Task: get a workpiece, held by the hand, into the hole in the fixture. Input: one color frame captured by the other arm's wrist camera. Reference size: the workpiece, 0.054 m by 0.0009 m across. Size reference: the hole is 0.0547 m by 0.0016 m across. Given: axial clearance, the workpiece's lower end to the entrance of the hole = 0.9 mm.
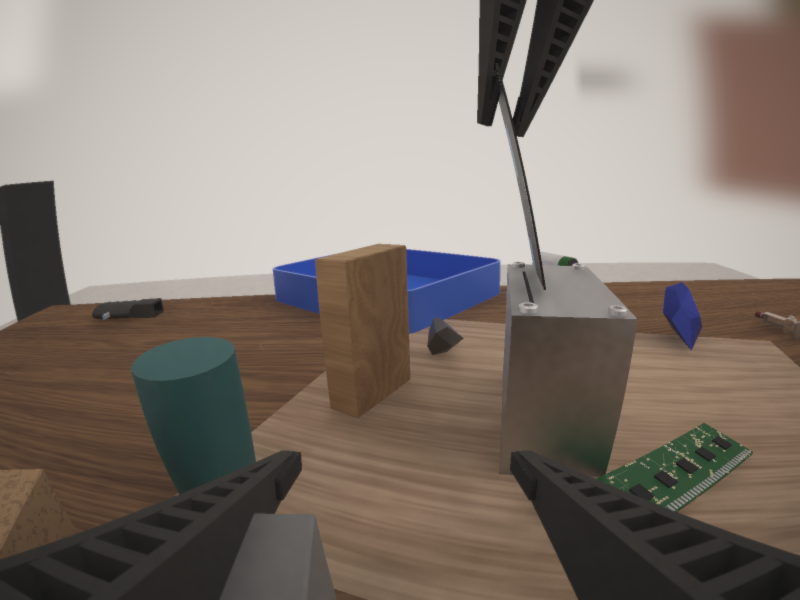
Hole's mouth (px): (527, 285)
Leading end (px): (538, 275)
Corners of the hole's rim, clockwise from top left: (522, 271), (525, 271), (534, 304), (530, 304)
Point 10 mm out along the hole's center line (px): (528, 260)
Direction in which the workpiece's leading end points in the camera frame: [0.22, 0.95, 0.21]
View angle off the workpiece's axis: 78 deg
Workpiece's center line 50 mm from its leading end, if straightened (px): (540, 159)
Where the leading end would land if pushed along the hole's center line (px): (538, 278)
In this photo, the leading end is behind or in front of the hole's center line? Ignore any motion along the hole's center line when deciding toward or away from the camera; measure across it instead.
Behind
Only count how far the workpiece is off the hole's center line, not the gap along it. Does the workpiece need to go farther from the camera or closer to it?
Closer to the camera, by 14.6 mm.
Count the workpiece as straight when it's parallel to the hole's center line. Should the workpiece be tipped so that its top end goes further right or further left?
right
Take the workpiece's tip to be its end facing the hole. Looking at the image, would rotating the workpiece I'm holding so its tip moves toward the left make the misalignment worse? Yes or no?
No
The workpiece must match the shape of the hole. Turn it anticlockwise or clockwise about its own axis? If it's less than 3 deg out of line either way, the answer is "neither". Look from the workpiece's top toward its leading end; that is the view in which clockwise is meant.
neither
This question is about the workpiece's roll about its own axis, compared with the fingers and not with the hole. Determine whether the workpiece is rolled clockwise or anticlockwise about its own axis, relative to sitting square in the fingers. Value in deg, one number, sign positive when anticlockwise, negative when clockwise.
-28
